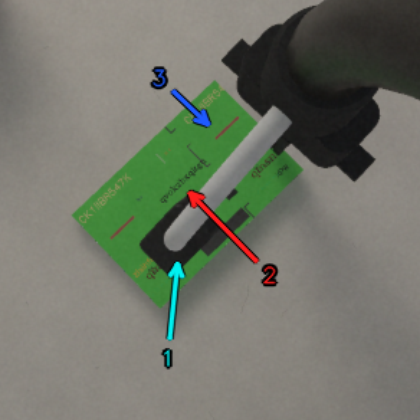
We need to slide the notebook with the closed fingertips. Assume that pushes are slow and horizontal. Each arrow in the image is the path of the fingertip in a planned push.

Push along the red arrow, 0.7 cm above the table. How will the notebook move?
It slides along with almost no turn.
